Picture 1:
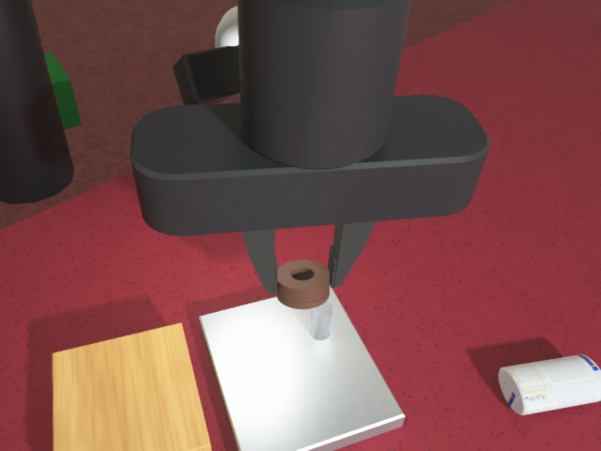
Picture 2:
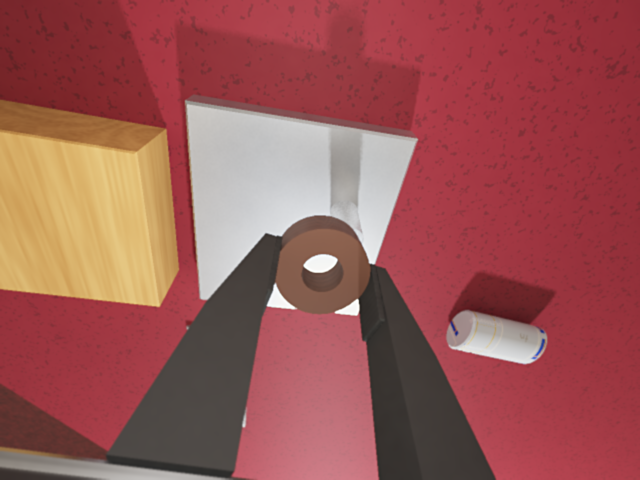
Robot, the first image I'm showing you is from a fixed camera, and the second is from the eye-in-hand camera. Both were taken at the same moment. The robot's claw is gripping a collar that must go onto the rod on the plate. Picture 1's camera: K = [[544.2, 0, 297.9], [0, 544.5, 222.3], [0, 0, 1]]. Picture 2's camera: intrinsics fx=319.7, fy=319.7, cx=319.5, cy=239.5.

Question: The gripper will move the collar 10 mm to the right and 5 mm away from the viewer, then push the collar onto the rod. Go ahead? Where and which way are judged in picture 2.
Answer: No. Swing the collar's tail end 5° to the left and 12° away from the viewer, pivoting on its leading end. Then make that move, and slide it straight on.
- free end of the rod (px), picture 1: [322, 308]
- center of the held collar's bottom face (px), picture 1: [302, 293]
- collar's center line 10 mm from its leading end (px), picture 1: [302, 277]
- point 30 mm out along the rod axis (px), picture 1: [326, 269]
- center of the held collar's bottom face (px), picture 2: [319, 255]
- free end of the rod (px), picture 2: [348, 241]
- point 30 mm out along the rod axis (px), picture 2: [357, 300]
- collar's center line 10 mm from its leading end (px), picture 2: [321, 270]
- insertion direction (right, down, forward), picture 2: [-0.02, -0.58, 0.81]
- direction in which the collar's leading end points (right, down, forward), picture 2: [-0.08, -0.39, 0.92]
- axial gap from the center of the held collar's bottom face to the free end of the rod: 13 mm
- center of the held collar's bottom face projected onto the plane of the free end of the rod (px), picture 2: [318, 232]
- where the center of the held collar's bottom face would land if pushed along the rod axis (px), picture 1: [301, 310]
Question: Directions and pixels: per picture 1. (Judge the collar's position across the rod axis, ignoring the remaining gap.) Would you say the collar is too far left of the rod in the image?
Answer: Yes
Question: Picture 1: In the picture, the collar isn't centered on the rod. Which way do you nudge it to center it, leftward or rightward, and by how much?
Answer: Rightward, 11 mm
